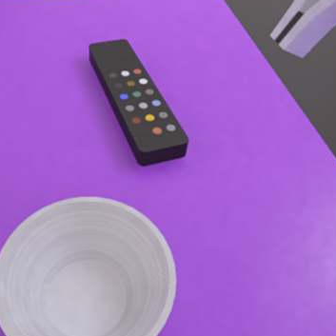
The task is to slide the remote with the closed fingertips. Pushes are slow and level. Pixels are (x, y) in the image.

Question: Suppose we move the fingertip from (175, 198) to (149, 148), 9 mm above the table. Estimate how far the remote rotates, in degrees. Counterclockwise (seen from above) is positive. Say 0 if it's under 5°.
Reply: 0
